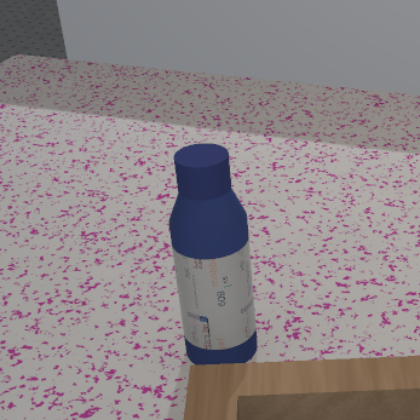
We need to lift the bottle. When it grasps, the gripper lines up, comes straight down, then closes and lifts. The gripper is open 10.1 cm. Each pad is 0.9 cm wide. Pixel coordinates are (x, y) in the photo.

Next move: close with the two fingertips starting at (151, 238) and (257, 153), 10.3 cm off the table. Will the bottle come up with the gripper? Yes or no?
Yes
